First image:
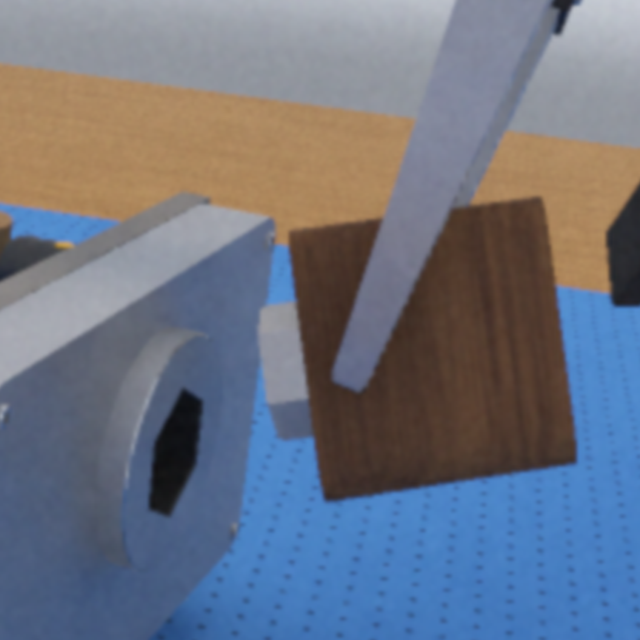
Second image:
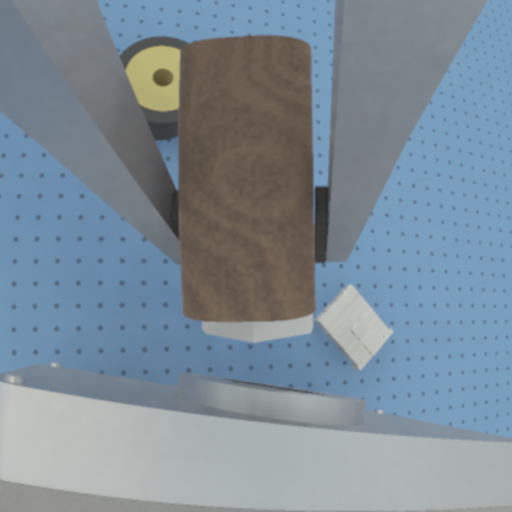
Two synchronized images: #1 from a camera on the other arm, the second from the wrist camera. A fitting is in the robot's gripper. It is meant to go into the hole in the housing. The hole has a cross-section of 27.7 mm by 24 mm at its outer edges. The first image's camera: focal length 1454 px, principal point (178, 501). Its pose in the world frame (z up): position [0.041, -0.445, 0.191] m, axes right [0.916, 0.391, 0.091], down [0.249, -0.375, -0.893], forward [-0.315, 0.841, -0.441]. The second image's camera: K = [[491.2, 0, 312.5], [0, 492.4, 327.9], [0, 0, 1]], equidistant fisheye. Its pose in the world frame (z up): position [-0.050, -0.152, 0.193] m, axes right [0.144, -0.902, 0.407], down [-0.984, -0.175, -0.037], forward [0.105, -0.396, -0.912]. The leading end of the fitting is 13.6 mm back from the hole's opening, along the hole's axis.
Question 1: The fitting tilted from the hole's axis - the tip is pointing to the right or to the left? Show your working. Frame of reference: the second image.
Tip at (260, 325)
50 mm back along its center line: (256, 98)
If it were straight, that would be at (294, 127)
The difference has a component of 37.9 px to the left
At about 4.32 px/mm, that's 37.9 / 4.32 = 8.8 mm
Its tail end leans asin(8.8 / 50) = 10° that way, so its tip points to the right
Final answer: right
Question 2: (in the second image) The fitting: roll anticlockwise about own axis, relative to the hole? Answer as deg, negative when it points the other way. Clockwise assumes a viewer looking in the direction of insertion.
-23
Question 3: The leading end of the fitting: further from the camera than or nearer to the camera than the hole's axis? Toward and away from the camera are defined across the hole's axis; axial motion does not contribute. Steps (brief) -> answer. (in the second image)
The second image: tip at (260, 325), hole at (273, 386)
The first image: tip at (269, 374), hole at (176, 453)
Let g be the gap along the axis, d the offset away from the second image's camera, and s the offset to the right in the second image
s ≈ -5.3 mm
In the second image it looks 13.2 mm out along the axis: 1.0 g + 0.02 d = 13.2
In the first image it looks -20.1 mm across the axis (down is positive): 0.99 d + 0.12 s = -20.1
Solving: g = 13.6 mm, d = -19.7 mm
Final answer: nearer
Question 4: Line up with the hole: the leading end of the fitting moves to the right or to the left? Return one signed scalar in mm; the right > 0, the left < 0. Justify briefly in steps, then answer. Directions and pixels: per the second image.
Tip at (260, 325), hole at (273, 386)
Gap along the axis ≈ 13.6 mm
Pushed straight in, it lands at (251, 385)
Its miss has a component of 21.9 px to the left
Scale that way ≈ 4.11 px/mm
Offset = 21.9 / 4.11 = 5.3 mm
Final answer: 5.3
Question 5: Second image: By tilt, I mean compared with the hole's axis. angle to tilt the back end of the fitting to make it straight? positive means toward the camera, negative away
-21°
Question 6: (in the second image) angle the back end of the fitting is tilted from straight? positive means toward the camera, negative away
+21°
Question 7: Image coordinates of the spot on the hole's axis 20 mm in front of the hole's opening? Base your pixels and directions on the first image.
(269, 478)
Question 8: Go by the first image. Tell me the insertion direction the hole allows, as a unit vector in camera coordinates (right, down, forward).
[-0.92, -0.25, 0.31]
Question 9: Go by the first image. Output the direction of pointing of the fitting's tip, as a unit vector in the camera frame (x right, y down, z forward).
[-0.98, 0.13, 0.18]
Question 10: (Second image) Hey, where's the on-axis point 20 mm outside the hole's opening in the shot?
(284, 312)
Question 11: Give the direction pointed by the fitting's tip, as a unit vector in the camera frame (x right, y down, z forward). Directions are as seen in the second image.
[0.01, 0.96, 0.27]
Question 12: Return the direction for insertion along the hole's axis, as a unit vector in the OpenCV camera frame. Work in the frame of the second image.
[-0.14, 0.98, -0.10]
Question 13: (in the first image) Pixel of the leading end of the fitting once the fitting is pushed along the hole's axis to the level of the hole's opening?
(206, 359)
